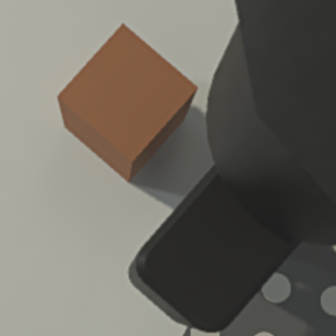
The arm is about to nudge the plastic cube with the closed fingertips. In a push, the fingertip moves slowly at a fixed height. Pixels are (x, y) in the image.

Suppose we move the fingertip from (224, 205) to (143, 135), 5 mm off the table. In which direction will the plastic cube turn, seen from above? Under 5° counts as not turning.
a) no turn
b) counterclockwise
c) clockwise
a
